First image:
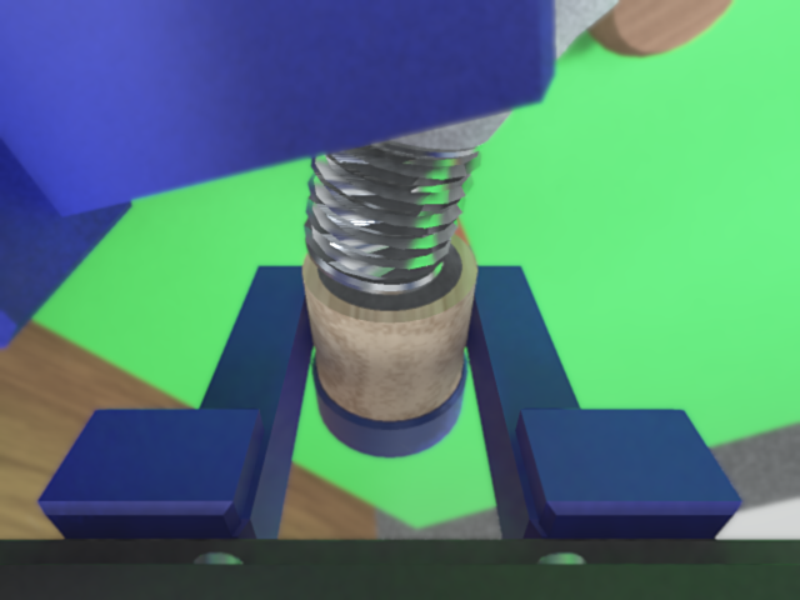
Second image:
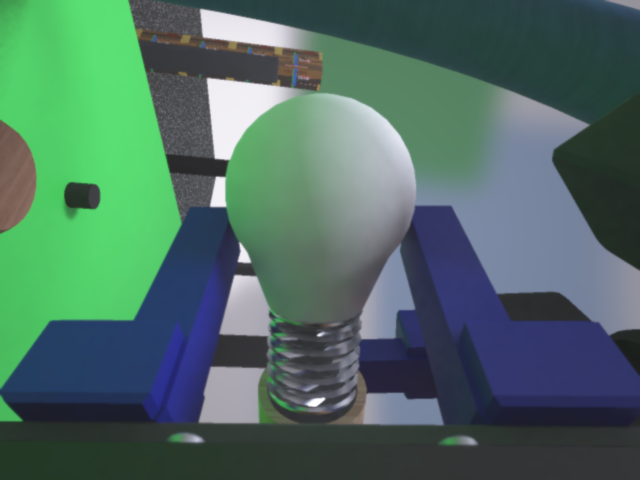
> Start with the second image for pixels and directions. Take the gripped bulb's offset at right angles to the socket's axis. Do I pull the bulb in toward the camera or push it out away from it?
Push it out away from the camera, 3 mm.
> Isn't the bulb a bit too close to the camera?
Yes
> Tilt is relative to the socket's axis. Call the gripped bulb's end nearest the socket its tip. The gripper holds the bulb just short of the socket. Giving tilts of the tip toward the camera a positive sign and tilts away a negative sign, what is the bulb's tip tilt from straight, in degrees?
+12°
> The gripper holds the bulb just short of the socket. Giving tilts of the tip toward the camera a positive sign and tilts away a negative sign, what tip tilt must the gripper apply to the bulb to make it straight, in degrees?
-12°
